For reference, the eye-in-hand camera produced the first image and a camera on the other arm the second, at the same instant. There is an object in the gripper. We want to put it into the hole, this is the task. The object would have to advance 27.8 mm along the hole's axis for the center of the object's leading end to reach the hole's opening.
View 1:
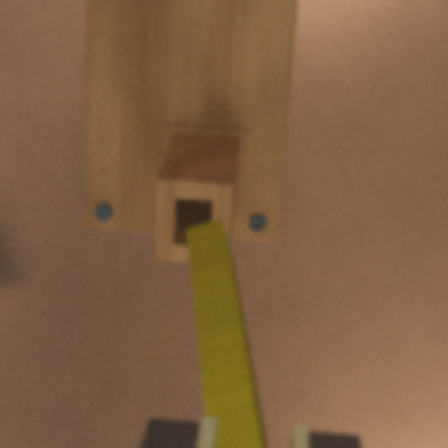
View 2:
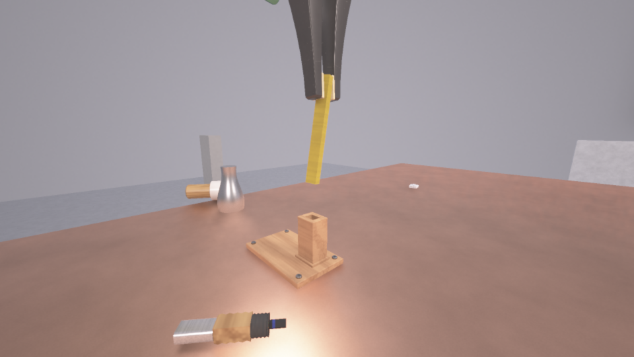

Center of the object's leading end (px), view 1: (210, 246)
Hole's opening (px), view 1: (193, 222)
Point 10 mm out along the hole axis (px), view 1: (189, 239)
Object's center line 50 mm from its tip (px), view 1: (231, 387)
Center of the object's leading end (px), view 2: (312, 182)
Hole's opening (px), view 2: (312, 216)
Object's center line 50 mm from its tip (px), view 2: (319, 124)
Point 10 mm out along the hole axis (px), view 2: (312, 205)
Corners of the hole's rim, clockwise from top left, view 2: (304, 216), (311, 214), (320, 217), (313, 219)
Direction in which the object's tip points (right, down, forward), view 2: [-0.13, 0.98, 0.14]
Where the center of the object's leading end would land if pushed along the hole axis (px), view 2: (312, 213)
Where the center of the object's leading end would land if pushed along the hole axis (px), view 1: (219, 198)

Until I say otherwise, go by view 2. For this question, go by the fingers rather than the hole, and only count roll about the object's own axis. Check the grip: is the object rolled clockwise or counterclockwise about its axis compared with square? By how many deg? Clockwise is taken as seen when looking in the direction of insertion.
Counterclockwise, 18.4°

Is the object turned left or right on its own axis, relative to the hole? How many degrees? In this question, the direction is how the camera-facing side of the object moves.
Right, 18.6°

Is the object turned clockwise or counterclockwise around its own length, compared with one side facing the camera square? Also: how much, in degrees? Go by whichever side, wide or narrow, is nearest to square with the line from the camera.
Hard to tell from this view: probably between 42.0° clockwise and 1.0° clockwise. I'd look again from closer, or from another side.

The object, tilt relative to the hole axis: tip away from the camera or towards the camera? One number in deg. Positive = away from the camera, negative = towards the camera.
-3.0

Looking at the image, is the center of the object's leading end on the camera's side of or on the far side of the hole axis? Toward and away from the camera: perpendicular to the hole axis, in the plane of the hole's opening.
Far side

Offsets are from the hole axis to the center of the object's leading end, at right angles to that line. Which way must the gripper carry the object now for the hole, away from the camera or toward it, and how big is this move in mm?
Toward the camera, 8 mm.
